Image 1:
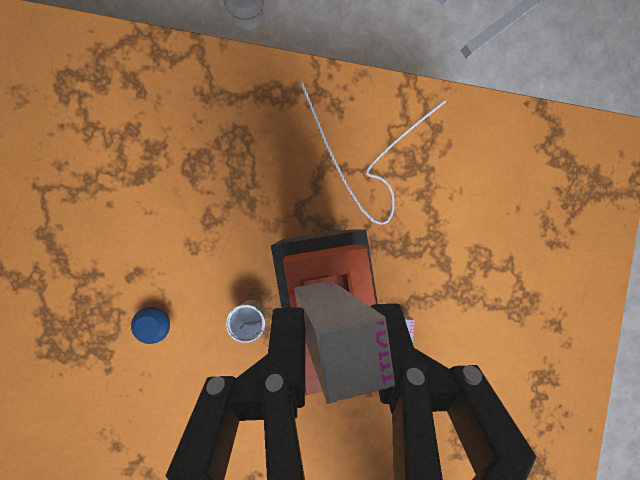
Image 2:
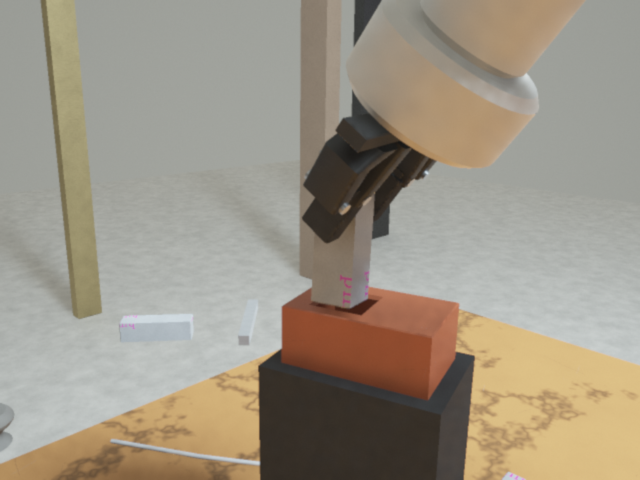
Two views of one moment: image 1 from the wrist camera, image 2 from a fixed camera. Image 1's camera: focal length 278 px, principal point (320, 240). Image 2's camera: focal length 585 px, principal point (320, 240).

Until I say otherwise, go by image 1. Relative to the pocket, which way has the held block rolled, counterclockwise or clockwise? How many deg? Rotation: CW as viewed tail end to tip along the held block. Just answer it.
Clockwise, 1 degree
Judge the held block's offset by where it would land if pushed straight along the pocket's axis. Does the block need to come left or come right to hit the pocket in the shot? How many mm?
Right, 6.4 mm
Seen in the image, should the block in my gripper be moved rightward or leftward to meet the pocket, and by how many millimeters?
Rightward, 6.4 mm
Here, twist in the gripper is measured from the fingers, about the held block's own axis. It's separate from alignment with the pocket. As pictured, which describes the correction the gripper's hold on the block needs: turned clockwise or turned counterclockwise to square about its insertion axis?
It needs to be turned clockwise.
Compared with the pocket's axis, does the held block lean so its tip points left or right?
Left
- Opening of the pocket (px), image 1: (329, 300)
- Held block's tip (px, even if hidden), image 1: (315, 302)
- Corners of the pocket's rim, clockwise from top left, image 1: (303, 282), (347, 274), (354, 317), (310, 326)
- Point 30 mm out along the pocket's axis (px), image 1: (337, 320)
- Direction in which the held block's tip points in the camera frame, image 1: [-0.18, 0.00, 0.98]
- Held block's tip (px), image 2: (339, 300)
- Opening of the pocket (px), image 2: (346, 300)
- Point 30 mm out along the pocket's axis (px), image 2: (348, 235)
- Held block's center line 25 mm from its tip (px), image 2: (343, 243)
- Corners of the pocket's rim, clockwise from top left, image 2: (313, 304), (335, 289), (378, 297), (359, 313)
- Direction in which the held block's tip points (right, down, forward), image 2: [-0.05, 0.99, 0.16]
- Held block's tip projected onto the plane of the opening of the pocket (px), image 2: (339, 305)
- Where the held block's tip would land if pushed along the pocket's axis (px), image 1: (315, 301)
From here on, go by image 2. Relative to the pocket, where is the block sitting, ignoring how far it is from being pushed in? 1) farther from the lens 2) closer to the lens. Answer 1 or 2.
2
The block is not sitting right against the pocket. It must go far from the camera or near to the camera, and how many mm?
Far from the camera, by 5.7 mm.
